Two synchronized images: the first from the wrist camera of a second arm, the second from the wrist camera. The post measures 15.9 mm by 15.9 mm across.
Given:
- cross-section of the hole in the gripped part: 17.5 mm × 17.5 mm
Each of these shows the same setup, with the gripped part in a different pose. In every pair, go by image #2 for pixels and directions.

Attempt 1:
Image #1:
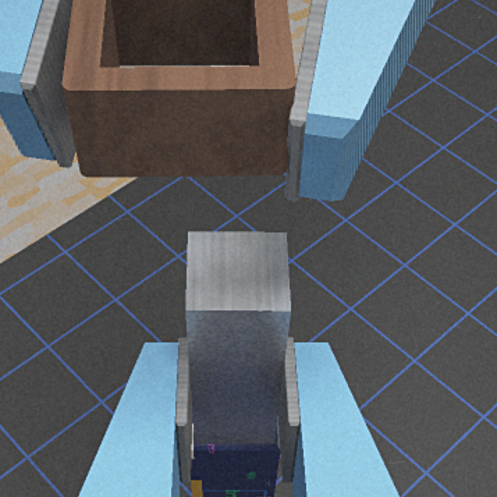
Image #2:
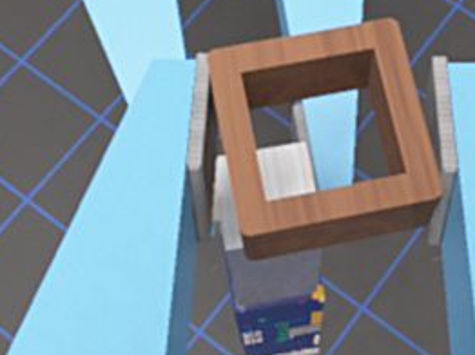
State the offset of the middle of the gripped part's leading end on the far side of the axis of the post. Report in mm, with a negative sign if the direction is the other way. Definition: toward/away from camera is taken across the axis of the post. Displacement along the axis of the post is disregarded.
-3.1
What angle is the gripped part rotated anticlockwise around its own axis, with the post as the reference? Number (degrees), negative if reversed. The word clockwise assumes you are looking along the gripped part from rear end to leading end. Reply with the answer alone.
+1
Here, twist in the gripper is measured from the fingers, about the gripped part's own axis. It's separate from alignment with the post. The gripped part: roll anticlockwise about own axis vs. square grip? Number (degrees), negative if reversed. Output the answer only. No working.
+12
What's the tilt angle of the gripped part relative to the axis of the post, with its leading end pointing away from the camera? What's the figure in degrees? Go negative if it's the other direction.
0

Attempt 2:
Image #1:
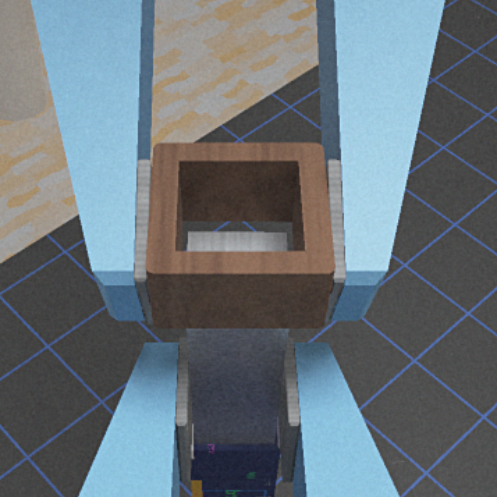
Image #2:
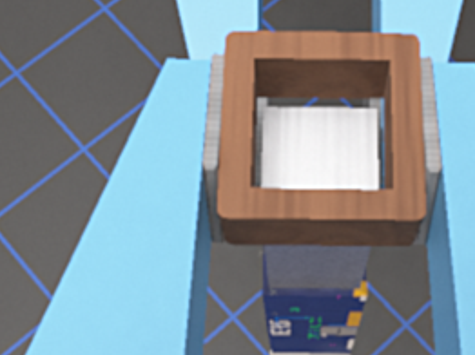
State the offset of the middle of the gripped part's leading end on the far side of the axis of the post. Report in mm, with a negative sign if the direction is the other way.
0.0
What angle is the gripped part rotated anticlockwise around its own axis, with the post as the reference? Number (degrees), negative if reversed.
0
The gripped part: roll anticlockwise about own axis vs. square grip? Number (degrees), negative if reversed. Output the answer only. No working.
0
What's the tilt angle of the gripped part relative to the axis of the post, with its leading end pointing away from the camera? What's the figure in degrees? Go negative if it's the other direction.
0

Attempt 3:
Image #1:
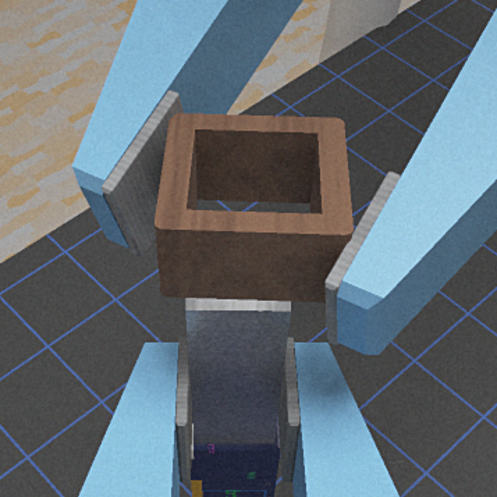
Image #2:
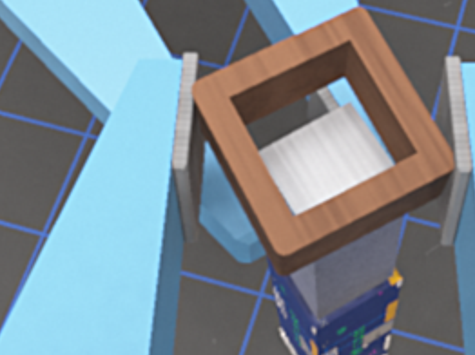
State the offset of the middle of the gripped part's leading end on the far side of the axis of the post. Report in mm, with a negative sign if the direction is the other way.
-1.0
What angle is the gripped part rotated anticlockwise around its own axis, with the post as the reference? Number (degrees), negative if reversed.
-3
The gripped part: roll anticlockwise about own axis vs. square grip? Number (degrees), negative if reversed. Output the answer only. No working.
+29
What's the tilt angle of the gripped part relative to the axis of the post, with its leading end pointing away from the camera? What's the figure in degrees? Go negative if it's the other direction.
+5
